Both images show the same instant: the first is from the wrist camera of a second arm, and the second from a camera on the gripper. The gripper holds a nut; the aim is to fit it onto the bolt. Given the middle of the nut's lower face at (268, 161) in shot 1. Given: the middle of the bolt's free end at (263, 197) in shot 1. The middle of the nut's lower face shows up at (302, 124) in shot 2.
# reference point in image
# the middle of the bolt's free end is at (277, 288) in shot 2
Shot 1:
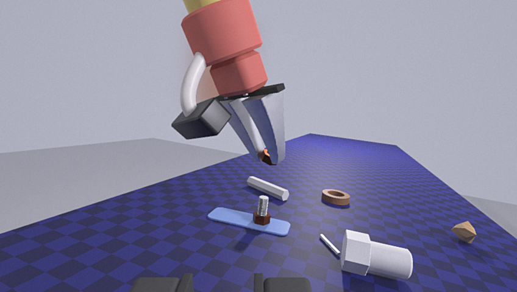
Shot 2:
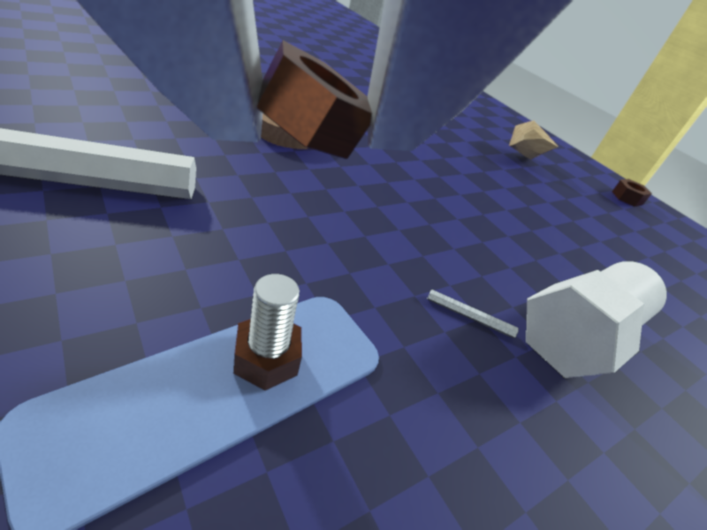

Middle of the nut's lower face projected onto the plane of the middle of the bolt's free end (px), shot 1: (263, 197)
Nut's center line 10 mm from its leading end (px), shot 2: (329, 78)
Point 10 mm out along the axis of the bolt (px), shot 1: (264, 189)
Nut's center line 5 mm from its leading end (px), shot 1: (269, 157)
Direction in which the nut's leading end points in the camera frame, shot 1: [-0.41, 0.84, 0.35]
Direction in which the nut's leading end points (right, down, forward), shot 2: [-0.55, 0.69, 0.46]

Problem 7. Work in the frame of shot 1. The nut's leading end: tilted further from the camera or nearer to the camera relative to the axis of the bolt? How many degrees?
12° further

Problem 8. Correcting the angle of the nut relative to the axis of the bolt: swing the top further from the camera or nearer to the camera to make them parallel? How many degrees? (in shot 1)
12° further
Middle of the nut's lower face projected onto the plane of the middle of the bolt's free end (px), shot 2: (277, 288)

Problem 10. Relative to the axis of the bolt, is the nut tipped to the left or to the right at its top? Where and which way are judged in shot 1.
Right

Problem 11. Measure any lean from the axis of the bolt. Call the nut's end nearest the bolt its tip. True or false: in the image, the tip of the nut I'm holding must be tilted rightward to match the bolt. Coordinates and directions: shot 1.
True
